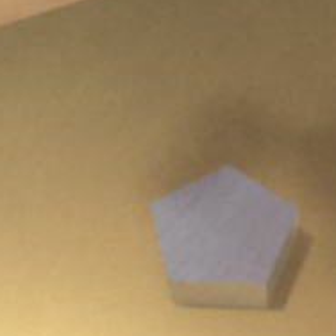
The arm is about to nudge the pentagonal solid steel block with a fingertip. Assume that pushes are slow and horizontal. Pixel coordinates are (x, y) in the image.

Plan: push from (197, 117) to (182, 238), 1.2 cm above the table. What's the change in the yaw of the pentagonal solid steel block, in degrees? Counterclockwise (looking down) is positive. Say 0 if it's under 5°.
30
